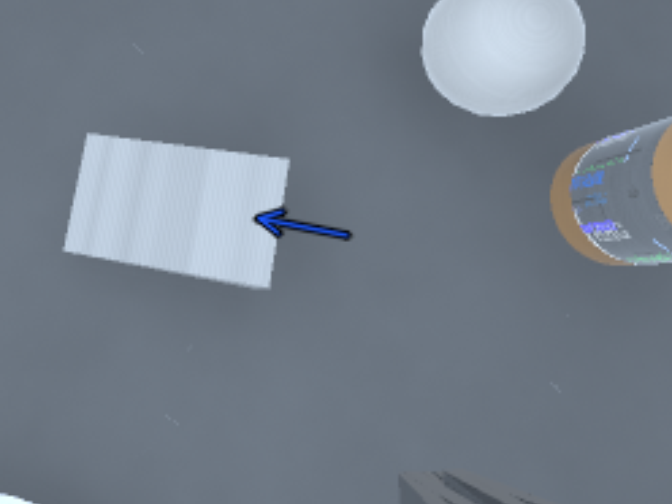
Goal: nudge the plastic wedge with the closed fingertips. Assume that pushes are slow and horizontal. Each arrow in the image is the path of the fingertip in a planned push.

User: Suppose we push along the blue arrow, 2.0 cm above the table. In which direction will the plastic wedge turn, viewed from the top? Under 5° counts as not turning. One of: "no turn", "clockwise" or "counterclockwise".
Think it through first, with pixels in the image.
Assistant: The push goes from [347, 235] to [259, 218].
In the image, it goes mostly left.
The center of mass is at [198, 213]. Projected to the push's height, it's at [201, 210].
The push's line passes through the center of mass.
Pushing left, through the center of mass, slides it with almost no turn.
Answer: no turn
